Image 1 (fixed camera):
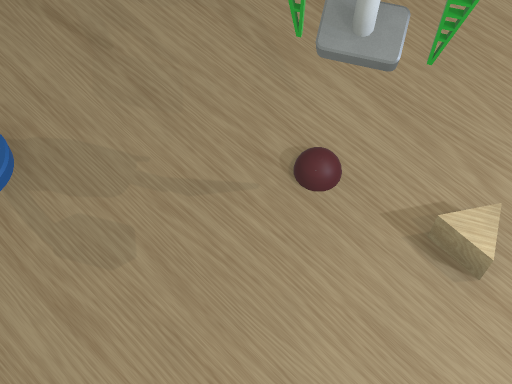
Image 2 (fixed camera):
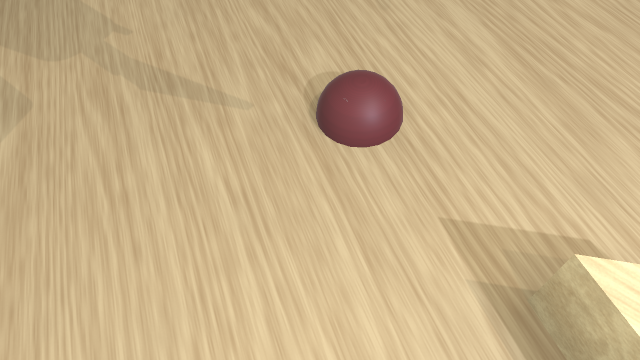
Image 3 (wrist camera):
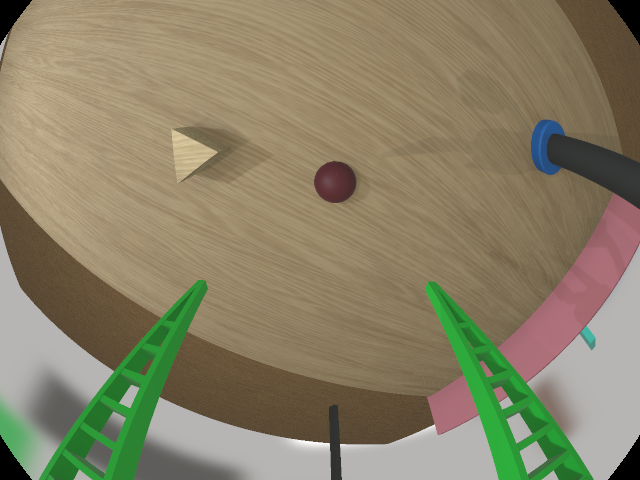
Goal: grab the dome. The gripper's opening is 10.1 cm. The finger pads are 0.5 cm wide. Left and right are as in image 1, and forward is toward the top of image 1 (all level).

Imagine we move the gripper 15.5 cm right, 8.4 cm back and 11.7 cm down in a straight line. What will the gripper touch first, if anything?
Nothing
